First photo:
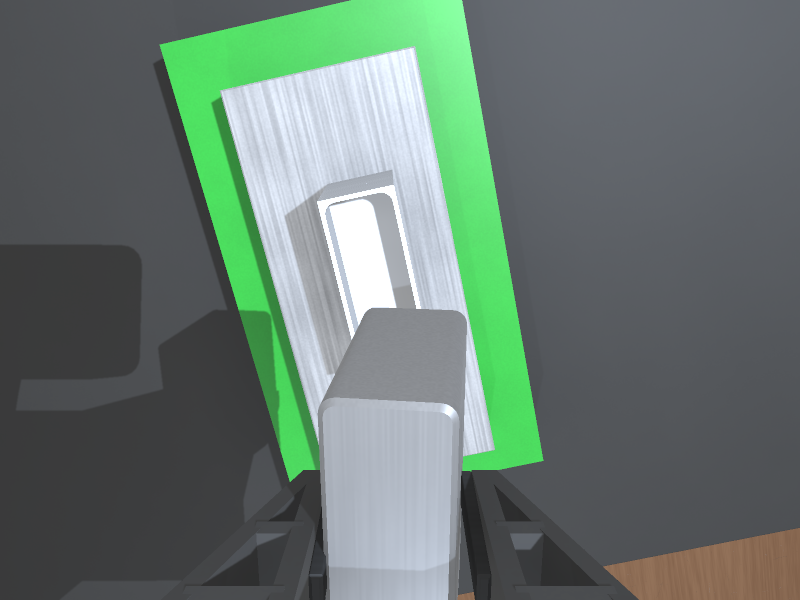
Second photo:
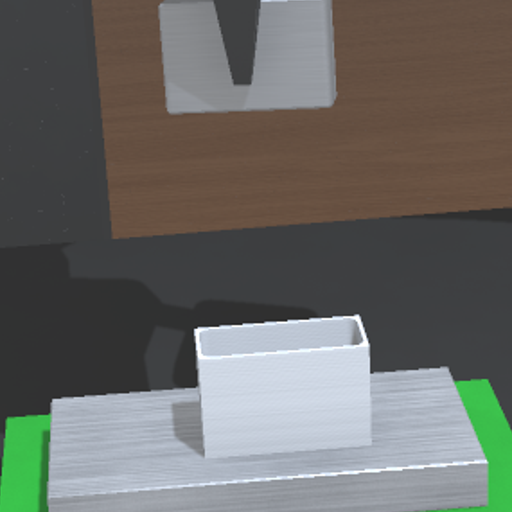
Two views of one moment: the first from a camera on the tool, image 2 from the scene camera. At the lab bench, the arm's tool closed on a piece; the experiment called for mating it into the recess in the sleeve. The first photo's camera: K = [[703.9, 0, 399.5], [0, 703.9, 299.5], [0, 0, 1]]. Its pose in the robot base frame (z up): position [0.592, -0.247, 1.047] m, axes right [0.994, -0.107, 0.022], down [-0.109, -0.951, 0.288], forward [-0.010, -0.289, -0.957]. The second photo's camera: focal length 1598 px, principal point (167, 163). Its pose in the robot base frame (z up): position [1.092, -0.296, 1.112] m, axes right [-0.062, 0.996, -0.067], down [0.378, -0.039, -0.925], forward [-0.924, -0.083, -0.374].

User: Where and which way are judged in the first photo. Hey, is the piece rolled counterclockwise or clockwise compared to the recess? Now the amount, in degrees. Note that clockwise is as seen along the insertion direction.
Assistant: 12° clockwise
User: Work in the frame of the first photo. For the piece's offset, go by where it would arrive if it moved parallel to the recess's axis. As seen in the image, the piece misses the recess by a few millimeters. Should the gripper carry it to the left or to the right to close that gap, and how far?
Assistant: To the left, 7.4 mm
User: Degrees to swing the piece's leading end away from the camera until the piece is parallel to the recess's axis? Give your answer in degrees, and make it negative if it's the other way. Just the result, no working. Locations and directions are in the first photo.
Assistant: 2
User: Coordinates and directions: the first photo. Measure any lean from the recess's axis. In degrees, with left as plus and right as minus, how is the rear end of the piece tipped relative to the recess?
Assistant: +8°
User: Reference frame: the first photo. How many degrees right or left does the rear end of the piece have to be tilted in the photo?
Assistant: 8° right.
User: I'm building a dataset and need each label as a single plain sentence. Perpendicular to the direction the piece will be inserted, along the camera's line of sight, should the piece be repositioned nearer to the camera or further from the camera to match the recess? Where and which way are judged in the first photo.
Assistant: It should be repositioned nearer to the camera.
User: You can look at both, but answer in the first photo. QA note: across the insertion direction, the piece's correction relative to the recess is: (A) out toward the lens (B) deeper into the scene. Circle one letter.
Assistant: A
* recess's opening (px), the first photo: (377, 288)
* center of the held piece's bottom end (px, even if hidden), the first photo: (414, 445)
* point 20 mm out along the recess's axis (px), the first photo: (377, 307)
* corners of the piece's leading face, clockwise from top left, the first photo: (368, 309), (462, 313), (455, 566), (372, 560)
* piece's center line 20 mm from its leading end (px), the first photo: (402, 509)
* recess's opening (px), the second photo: (280, 337)
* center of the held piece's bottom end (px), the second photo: (252, 105)
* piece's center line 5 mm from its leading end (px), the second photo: (251, 90)
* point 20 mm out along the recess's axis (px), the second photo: (278, 287)
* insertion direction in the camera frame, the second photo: [0.07, 0.92, 0.37]
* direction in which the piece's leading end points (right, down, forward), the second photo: [0.08, 0.97, 0.24]
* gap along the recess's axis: 91.4 mm
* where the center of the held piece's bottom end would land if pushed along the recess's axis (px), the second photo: (264, 347)
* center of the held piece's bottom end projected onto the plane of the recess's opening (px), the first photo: (402, 303)
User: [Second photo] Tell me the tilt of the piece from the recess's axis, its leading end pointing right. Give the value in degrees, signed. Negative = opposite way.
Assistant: 1
